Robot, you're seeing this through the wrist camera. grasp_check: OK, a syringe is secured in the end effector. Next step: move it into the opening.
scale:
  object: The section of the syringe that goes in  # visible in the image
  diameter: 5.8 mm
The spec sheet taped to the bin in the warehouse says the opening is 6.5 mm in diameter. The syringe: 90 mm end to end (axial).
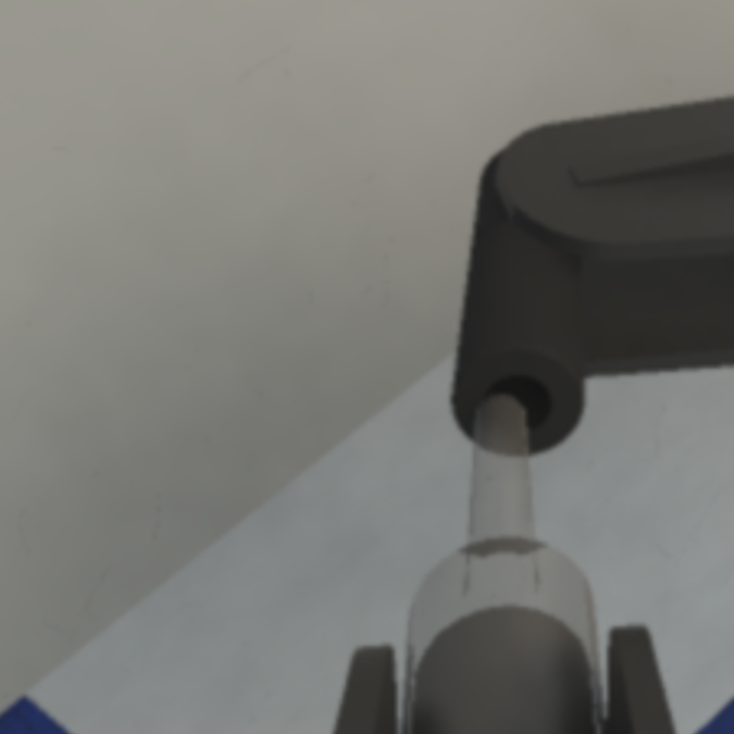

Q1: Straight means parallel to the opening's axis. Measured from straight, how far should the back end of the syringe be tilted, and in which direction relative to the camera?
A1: 5°, away from the camera
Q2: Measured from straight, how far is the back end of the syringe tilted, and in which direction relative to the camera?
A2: 5°, toward the camera
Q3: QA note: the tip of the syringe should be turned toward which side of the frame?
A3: Right
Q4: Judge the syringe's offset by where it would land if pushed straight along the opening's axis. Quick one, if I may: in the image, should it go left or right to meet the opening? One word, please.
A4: right
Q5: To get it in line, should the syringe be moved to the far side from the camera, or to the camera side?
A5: To the camera side, 1.2 mm.
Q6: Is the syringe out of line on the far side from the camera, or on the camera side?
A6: On the far side from the camera, 1.2 mm.
